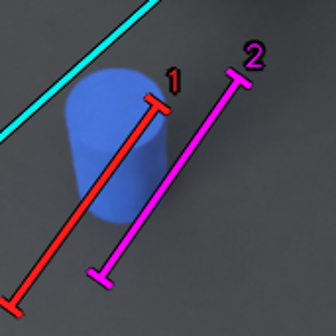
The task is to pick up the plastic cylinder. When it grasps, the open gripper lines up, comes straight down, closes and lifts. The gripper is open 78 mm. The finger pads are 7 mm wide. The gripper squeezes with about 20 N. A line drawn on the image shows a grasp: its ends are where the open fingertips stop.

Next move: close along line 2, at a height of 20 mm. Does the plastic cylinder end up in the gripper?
No
